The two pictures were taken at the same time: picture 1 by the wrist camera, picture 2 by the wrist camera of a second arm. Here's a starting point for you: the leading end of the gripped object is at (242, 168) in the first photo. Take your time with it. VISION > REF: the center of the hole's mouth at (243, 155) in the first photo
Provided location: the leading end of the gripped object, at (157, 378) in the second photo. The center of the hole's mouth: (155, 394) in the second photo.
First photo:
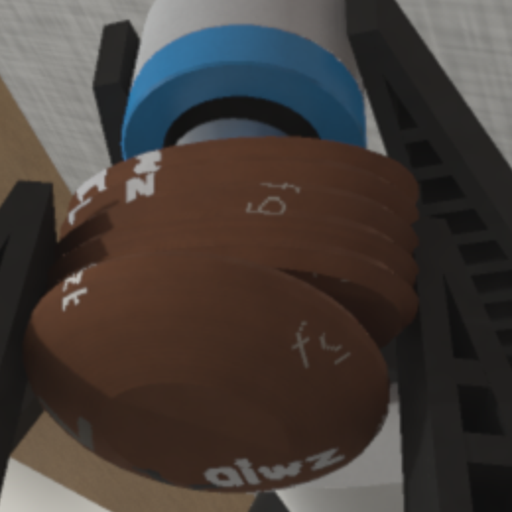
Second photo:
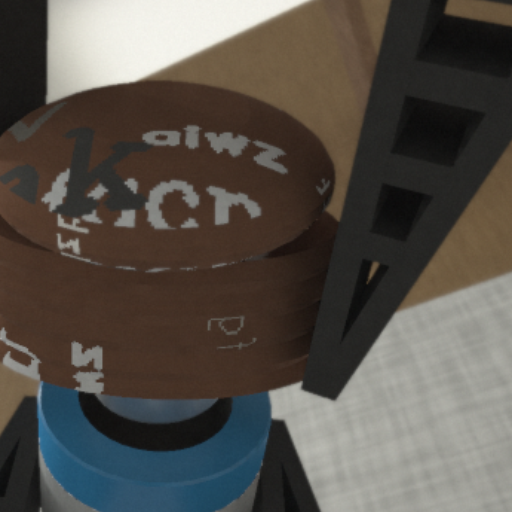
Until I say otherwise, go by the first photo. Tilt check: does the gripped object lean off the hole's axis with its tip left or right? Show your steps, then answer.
Tip at (242, 168)
30 mm back along its center line: (209, 353)
If it were straight, that would be at (227, 355)
The difference has a component of 18.0 px left
At about 8.52 px/mm, that's 18.0 / 8.52 = 2.1 mm
Its rear end leans asin(2.1 / 30) = 4° that way, so its tip points right
Answer: Right

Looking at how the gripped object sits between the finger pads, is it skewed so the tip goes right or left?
Right
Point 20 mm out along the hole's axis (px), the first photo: (234, 269)
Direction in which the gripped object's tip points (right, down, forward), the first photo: [0.13, -0.64, 0.76]
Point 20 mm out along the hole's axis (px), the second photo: (166, 283)
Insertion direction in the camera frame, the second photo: [-0.07, 0.80, 0.60]
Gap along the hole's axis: 2.8 mm
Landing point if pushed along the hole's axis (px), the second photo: (156, 392)
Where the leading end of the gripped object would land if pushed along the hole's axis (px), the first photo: (243, 154)
